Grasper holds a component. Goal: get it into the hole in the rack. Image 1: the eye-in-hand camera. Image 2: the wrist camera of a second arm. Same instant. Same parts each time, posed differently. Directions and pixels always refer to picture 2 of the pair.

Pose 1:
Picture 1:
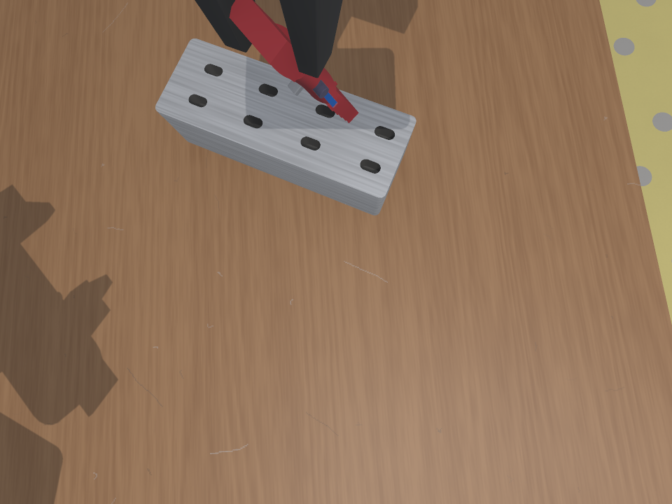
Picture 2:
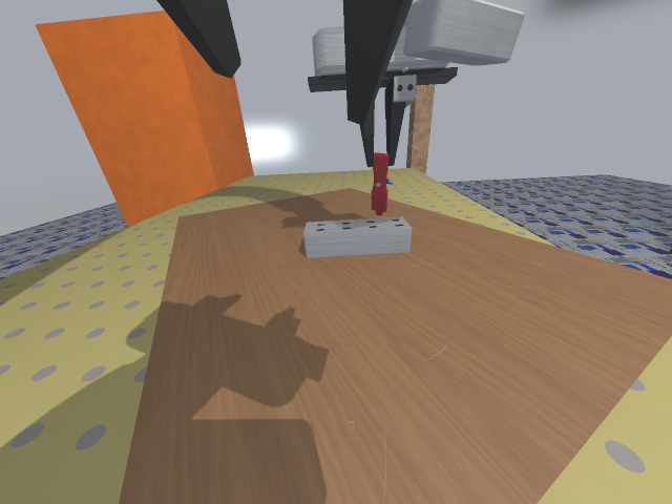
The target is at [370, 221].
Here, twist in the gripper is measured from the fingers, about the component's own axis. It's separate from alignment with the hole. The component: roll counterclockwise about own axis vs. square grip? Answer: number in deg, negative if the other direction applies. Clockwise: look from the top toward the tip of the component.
-26.8

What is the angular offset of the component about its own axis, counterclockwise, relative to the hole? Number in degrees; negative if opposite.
-27.7

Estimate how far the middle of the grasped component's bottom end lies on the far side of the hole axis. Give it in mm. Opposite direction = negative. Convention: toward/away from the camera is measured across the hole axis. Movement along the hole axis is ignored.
1.7

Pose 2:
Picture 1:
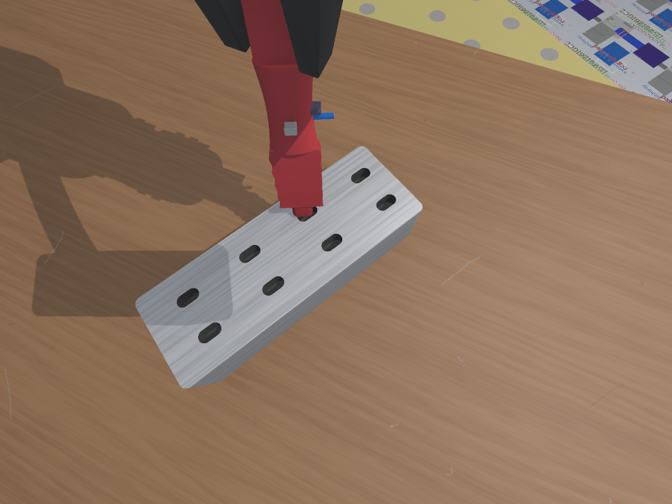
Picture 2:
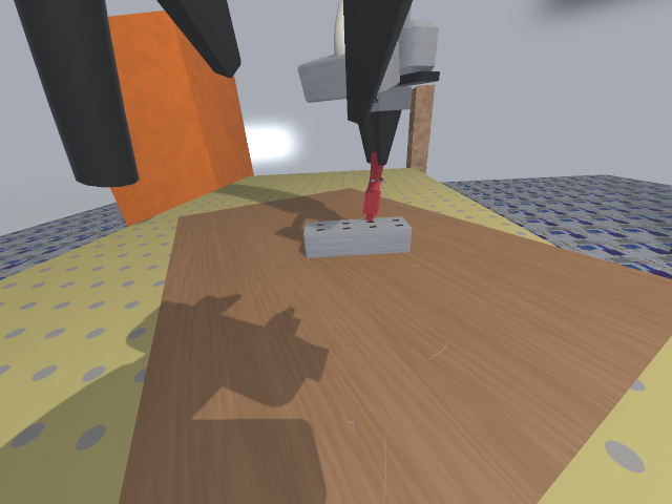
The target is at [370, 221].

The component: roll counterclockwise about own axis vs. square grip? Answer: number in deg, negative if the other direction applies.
26.6

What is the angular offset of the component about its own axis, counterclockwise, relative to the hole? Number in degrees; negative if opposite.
-33.7

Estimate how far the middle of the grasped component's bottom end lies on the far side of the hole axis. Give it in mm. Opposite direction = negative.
0.2
